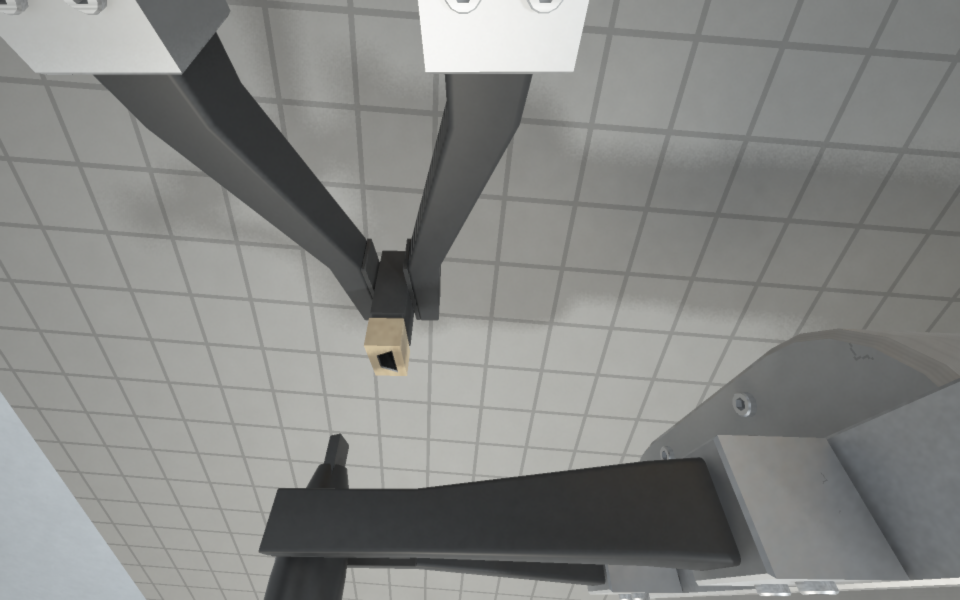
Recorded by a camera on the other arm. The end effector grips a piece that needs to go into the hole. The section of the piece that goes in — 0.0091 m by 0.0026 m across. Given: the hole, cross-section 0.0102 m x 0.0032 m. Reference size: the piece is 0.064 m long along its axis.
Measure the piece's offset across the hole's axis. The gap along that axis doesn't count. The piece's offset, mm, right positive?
-7 mm

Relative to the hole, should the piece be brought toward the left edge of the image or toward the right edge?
It should be brought toward the right edge.

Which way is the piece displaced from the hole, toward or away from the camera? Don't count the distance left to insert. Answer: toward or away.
away
